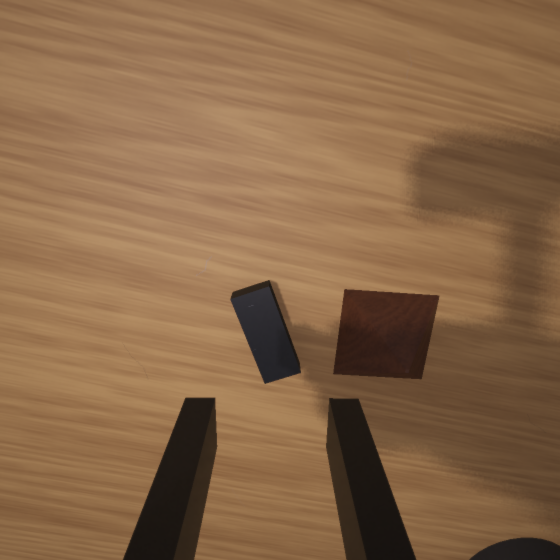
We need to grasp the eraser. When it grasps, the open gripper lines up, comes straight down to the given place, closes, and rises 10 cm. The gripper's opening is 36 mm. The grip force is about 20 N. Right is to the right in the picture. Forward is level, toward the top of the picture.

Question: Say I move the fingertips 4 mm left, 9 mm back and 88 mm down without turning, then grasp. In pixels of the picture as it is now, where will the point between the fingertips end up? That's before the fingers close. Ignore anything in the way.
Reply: (267, 330)

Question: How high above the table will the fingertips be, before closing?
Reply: 5 mm

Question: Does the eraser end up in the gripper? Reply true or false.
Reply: true

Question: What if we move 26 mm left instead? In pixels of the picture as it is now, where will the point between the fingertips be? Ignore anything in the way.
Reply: (191, 420)
